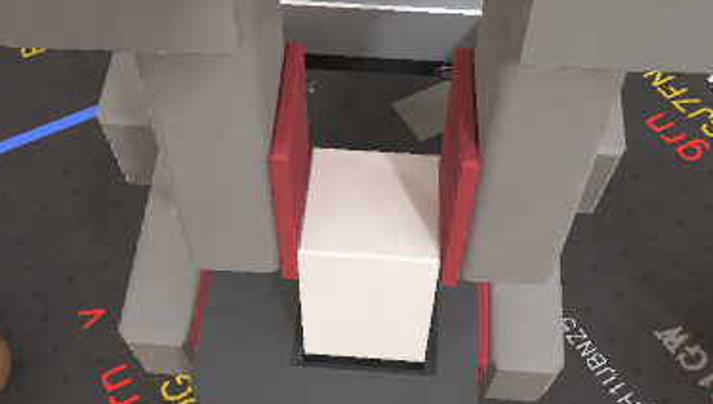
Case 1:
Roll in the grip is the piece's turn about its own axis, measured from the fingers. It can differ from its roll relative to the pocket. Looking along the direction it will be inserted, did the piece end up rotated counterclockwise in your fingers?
No
